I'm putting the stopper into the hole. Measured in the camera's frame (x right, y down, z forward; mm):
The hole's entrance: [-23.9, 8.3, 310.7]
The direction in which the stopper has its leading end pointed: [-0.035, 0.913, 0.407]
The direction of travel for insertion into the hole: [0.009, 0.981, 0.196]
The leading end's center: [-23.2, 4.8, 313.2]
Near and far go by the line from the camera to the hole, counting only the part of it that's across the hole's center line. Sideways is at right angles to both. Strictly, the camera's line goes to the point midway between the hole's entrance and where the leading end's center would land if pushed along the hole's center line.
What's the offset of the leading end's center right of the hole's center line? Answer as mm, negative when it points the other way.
1

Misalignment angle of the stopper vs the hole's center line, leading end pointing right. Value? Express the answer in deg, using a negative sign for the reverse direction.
-1

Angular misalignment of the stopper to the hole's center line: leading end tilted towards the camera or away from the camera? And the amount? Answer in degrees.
13 degrees away

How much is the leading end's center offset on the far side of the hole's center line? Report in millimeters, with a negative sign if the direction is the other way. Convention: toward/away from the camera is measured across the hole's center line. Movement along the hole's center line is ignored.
3
